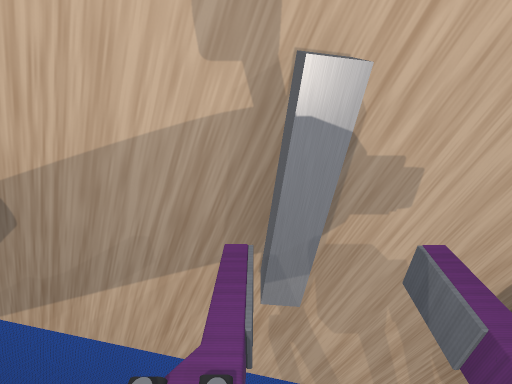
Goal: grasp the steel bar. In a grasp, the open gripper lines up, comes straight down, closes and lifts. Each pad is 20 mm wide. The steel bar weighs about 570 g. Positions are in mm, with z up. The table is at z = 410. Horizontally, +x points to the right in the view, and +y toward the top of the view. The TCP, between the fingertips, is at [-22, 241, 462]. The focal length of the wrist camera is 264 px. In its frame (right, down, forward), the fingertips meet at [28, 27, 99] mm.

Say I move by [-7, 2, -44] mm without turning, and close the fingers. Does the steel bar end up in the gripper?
Yes

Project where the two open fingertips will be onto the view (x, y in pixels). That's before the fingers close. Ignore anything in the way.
[241, 197] and [354, 197]
